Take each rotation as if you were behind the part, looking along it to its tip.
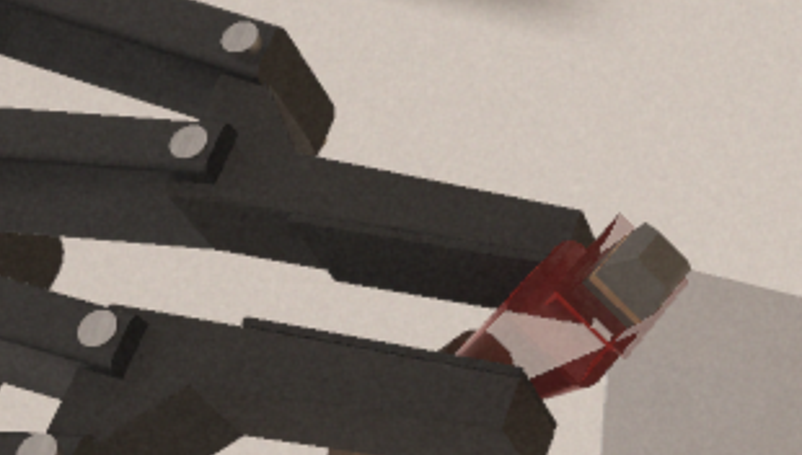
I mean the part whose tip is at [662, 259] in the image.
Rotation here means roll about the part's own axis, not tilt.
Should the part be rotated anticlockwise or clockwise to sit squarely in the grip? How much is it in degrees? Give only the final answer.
clockwise, 19°
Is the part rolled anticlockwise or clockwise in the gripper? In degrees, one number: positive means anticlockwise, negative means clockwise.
19
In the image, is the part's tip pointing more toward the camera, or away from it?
toward
